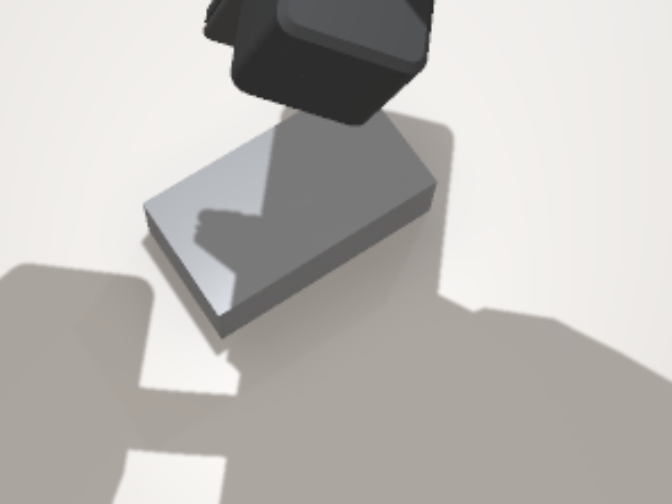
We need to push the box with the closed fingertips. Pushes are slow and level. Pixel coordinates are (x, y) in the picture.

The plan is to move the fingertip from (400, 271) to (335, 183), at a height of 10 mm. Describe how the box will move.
It slides, and turns counterclockwise by about 30° (seen from above).

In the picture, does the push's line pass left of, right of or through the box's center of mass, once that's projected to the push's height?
Right of it

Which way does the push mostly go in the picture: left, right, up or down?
up
